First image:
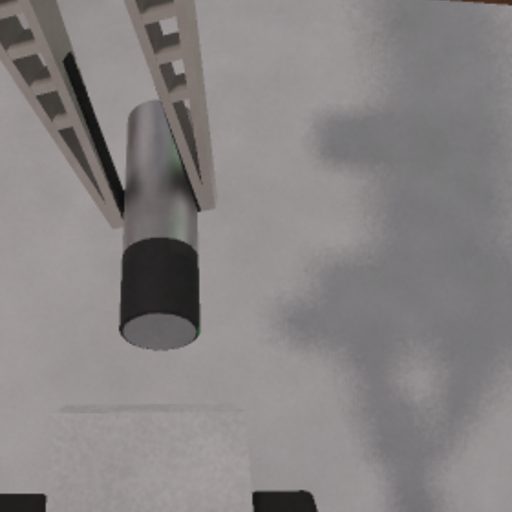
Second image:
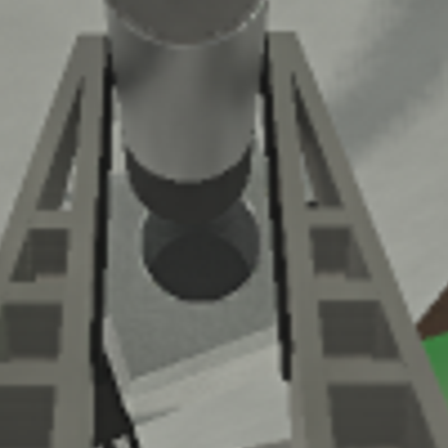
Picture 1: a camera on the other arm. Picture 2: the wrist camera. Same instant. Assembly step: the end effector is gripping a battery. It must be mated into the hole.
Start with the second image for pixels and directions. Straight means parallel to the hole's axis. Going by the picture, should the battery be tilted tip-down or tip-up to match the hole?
tip-up

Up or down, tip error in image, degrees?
Down 4°

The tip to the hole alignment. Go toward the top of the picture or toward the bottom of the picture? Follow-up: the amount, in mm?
4.6 mm down
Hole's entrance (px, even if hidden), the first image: x=160, y=434
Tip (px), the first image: x=159, y=332
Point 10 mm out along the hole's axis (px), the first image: x=158, y=374
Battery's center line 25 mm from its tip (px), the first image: x=160, y=217
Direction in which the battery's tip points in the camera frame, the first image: [-0.02, 0.77, -0.63]
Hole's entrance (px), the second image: x=200, y=241
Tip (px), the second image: x=188, y=164
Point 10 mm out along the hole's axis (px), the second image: x=200, y=223
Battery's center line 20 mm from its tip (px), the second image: x=187, y=100
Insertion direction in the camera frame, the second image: [0.03, 0.41, 0.91]
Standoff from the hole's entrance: 19.7 mm
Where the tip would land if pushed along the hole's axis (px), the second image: x=189, y=205
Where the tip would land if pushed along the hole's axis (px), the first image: x=161, y=444

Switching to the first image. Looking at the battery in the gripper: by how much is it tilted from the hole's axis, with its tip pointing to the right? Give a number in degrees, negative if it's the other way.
-1
